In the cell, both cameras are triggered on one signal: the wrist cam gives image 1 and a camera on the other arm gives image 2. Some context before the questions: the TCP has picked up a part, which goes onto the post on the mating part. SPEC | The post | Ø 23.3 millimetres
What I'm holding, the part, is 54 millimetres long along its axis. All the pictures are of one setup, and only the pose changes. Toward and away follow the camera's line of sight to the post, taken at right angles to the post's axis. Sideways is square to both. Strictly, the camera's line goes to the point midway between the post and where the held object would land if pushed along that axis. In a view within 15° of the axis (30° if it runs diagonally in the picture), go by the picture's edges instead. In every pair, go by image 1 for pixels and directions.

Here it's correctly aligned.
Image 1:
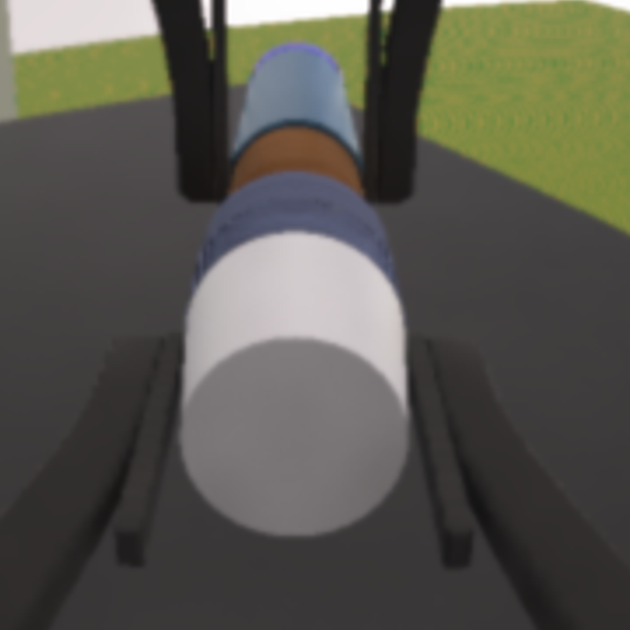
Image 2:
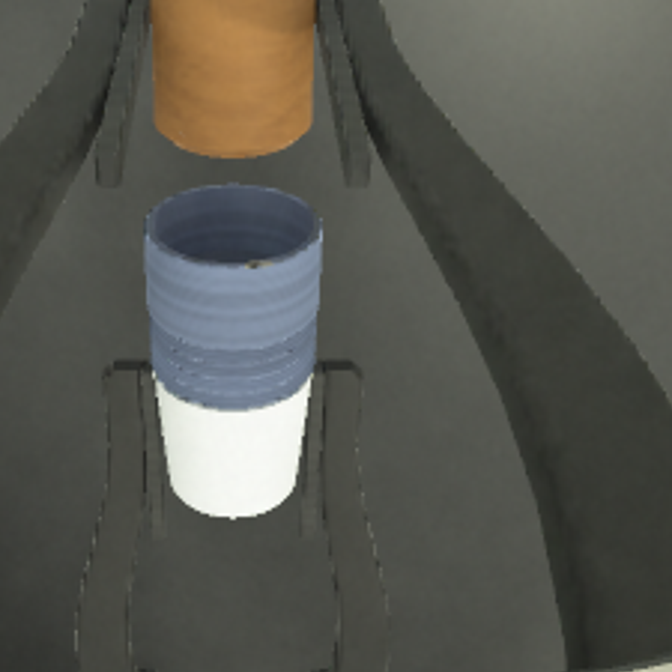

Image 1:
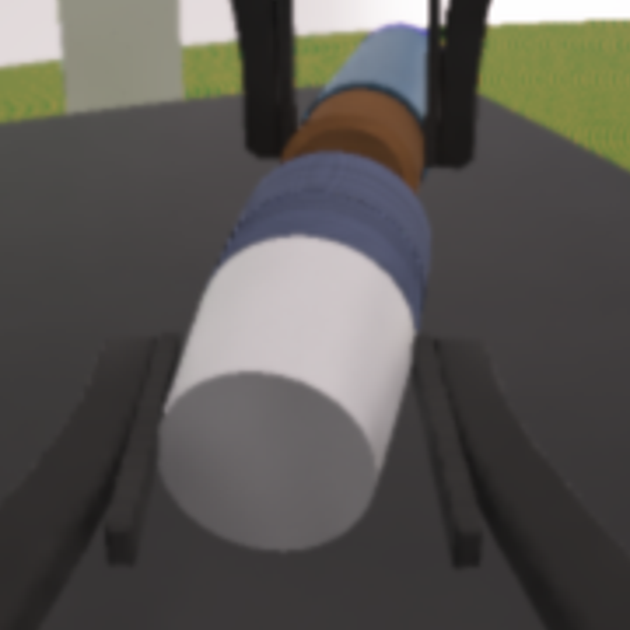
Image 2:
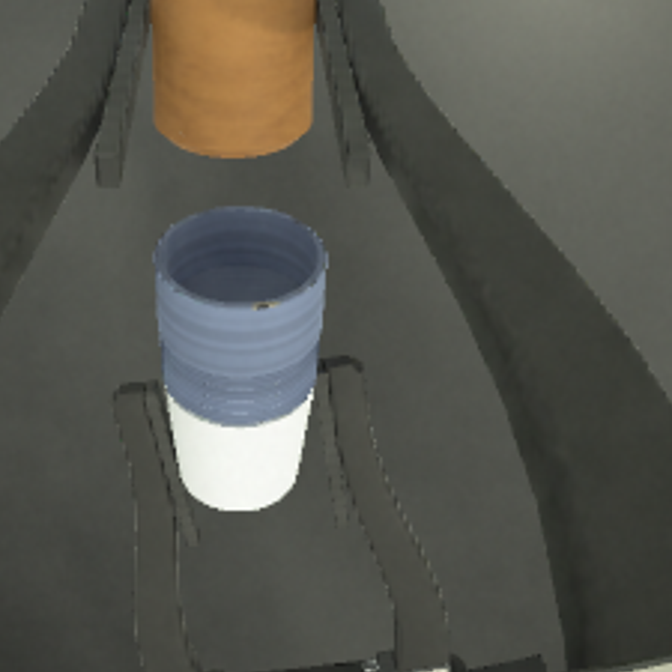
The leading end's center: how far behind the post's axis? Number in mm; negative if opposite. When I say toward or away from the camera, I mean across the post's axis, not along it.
2
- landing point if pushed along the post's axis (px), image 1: (353, 199)
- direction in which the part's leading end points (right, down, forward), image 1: [0.16, -0.49, 0.86]

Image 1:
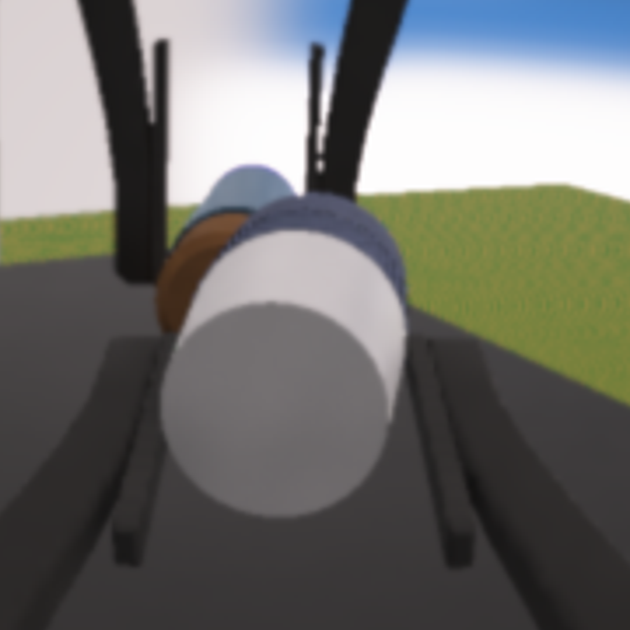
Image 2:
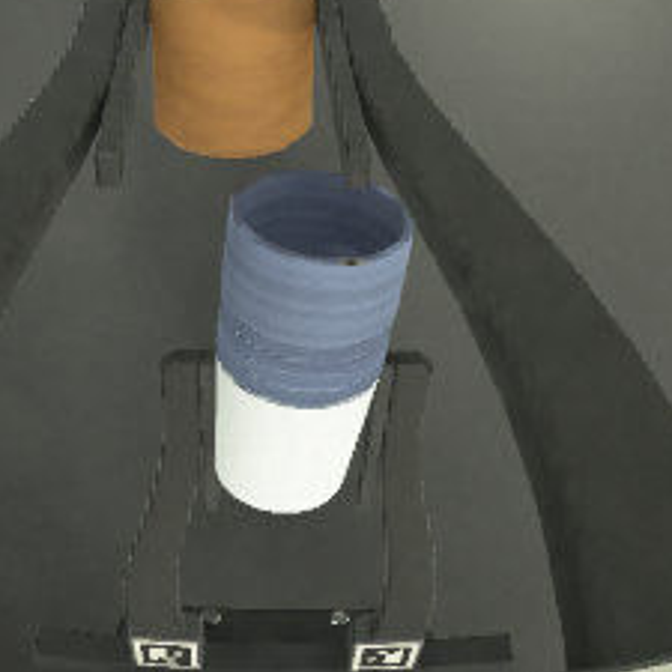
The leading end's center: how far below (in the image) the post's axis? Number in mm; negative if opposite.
-5
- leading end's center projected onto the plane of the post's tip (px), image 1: (311, 272)
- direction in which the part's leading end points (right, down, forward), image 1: [0.08, -0.26, 0.96]

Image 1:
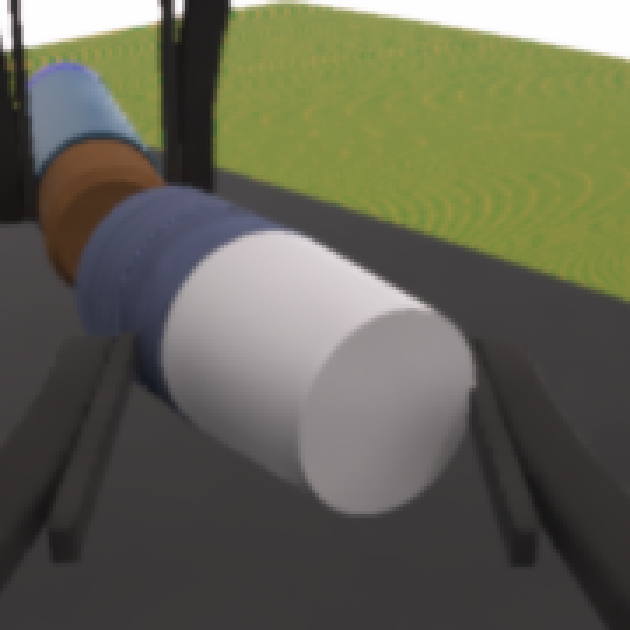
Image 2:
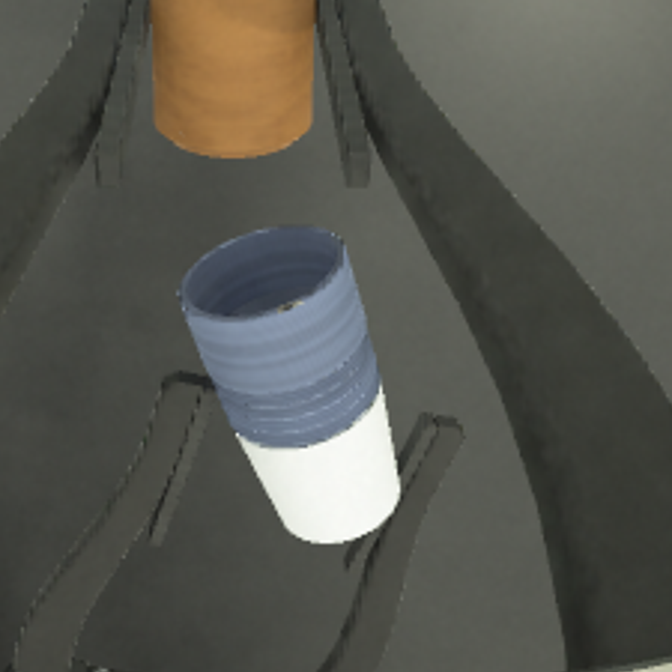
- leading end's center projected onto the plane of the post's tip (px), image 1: (141, 234)
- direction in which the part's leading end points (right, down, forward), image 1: [-0.54, -0.29, 0.79]

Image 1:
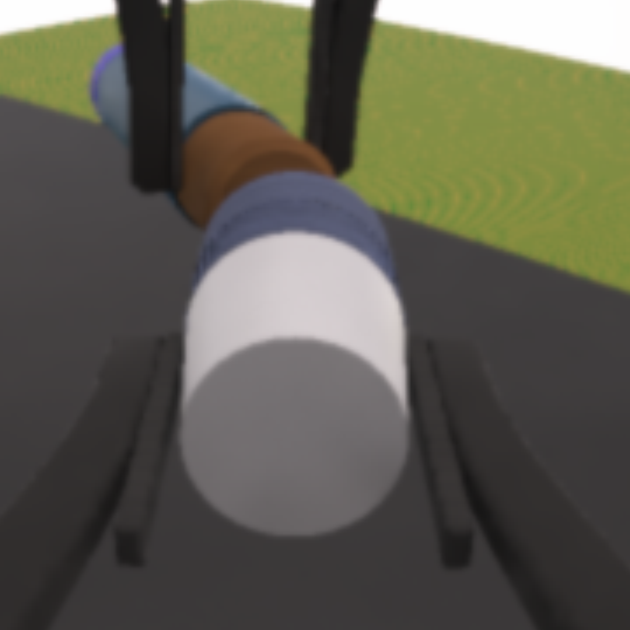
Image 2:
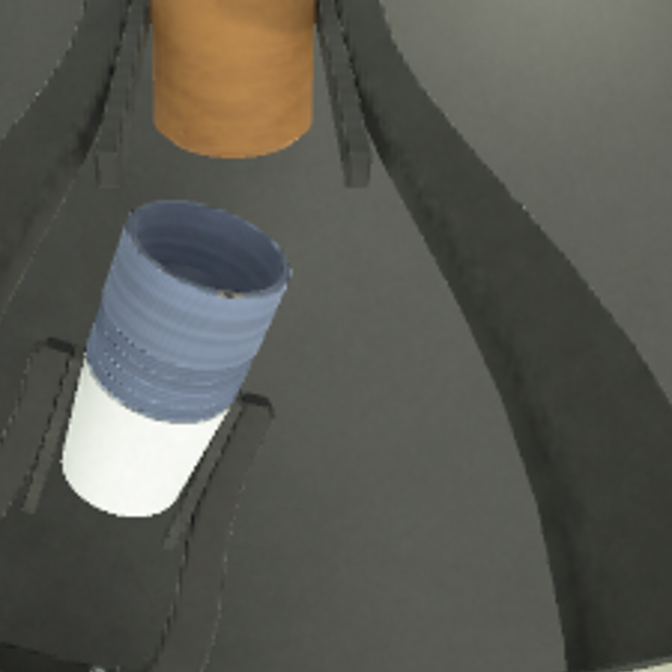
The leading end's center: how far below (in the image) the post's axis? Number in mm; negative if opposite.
2
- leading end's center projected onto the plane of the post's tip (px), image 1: (254, 223)
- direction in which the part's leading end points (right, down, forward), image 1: [0.00, -0.38, 0.92]
